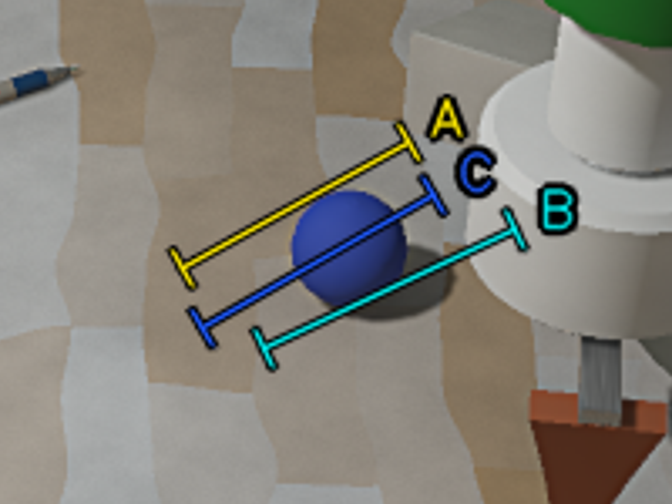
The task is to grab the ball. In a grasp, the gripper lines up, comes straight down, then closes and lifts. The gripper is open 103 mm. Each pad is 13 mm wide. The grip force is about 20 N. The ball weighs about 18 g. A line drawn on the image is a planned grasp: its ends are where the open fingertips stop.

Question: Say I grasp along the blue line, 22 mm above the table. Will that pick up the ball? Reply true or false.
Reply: true
